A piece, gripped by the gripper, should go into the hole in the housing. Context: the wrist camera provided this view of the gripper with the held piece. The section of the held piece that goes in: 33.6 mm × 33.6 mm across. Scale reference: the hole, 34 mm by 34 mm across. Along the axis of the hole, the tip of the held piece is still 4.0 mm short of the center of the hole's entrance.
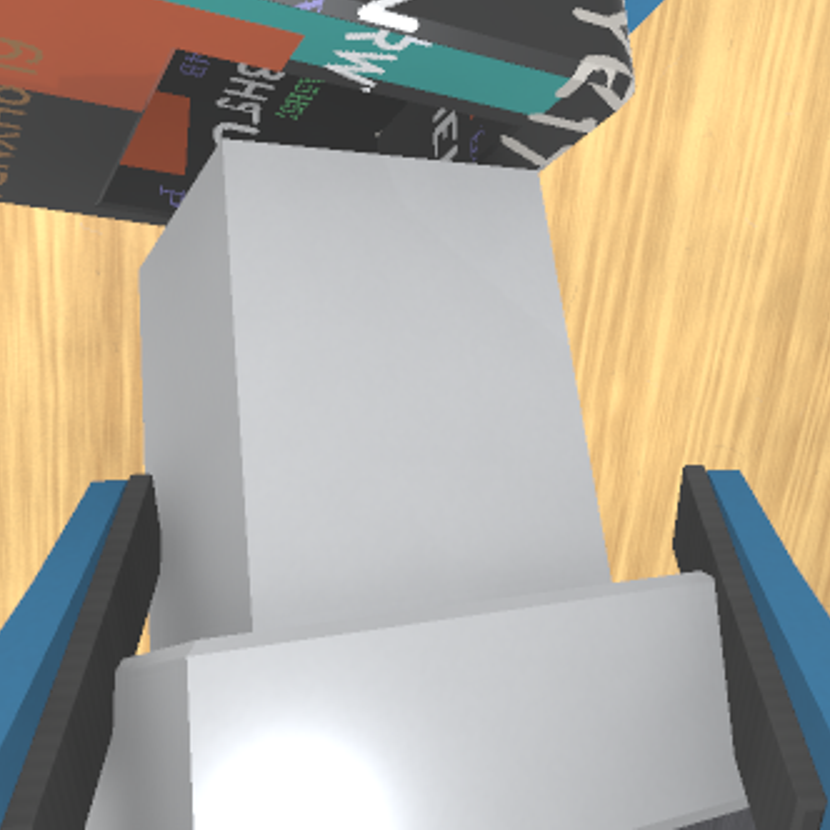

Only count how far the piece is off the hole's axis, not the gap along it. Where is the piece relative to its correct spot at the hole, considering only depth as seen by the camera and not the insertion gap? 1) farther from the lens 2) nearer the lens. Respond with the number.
1
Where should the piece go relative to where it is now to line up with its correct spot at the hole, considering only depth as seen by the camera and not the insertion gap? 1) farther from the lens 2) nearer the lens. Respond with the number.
2
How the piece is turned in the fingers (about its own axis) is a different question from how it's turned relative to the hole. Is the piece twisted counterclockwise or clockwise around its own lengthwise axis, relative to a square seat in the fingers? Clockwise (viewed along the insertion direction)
Clockwise
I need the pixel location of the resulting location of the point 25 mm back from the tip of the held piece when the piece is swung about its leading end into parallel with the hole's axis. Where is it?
(328,449)
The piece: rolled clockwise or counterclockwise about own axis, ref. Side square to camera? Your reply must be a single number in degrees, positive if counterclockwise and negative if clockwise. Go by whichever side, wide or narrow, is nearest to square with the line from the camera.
-23
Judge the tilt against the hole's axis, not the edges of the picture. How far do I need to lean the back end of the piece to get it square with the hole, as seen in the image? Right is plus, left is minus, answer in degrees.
-5°
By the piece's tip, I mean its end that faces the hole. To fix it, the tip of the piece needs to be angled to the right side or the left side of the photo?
It needs to be angled to the right side.
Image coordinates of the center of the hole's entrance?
(297,168)
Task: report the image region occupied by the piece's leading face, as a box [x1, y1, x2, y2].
[138, 138, 538, 279]
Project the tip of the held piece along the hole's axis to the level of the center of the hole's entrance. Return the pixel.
(329,189)
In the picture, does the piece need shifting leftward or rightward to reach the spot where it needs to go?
It needs shifting leftward.
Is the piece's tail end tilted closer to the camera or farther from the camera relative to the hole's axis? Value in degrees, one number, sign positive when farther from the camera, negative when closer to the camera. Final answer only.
2
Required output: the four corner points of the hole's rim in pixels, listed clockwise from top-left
(176,51), (515,128), (379,248), (100,205)
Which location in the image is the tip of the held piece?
(329,222)
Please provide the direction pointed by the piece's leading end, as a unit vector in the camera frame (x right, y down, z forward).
[-0.14, -0.92, 0.35]
